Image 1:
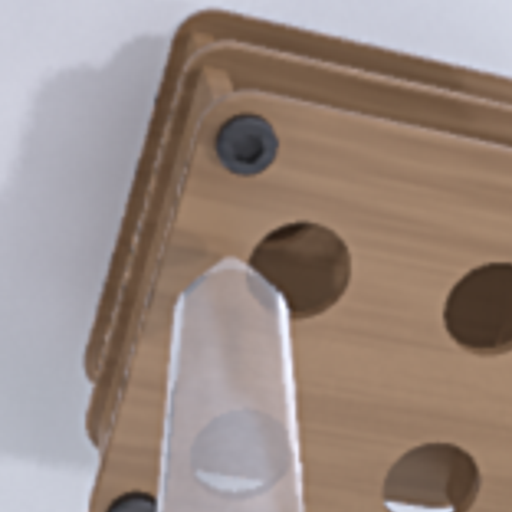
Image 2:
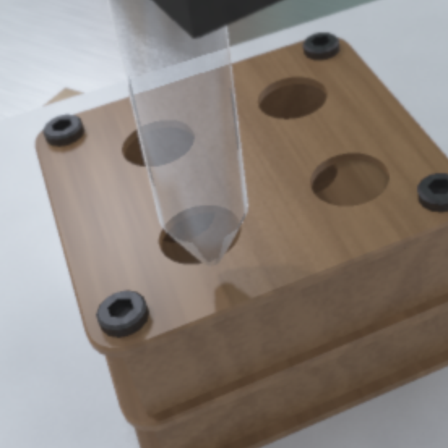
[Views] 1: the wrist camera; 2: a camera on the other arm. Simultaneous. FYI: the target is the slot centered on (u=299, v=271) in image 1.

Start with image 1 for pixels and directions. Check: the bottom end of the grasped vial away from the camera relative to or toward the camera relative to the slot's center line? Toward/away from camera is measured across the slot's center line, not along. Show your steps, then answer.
Image 1: tip at [231, 269], slot at [299, 271]
Image 2: tip at [211, 257], slot at [199, 233]
Let g be the gap along the axis, d the offset away from image 1's camera, and s the offset to the right in image 1
s ≈ -7.2 mm
In image 1 it looks -2.8 mm out along the axis: 0.5 g + 0.86 d + 0.04 s = -2.8
In image 2 it looks -3.6 mm out along the axis: 0.73 g + 0.42 d + 0.54 s = -3.6
Solving: g = 3.1 mm, d = -4.7 mm
So: Toward

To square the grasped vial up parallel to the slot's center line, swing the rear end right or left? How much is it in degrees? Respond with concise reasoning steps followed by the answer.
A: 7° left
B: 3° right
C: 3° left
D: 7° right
Tip at [231, 269]
30 mm back along its center line: [230, 443]
If it were straight, that would be at [275, 437]
The difference has a component of 45.1 px left
At about 11.6 px/mm, that's 45.1 / 11.6 = 3.9 mm
Its rear end leans asin(3.9 / 30) = 7° that way, so its tip points right
So: D

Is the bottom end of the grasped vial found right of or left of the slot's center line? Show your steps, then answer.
Tip at [231, 269], slot at [299, 271]
Gap along the axis ≈ 3.2 mm
Pushed straight in, it lands at [227, 255]
Its miss has a component of 63.5 px left
Scale that way ≈ 8.83 px/mm
Offset = 63.5 / 8.83 = 7.2 mm
So: Left

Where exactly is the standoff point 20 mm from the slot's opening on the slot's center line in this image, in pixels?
[336, 370]

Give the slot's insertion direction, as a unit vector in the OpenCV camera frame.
[-0.13, -0.24, 0.96]

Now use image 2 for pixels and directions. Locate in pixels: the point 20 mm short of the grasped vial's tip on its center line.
[194, 156]

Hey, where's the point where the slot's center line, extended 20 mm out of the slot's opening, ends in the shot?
[169, 128]

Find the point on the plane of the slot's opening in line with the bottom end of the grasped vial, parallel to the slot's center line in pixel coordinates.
[216, 272]

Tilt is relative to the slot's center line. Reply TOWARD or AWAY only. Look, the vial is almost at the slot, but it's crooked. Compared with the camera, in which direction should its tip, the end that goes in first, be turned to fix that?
TOWARD
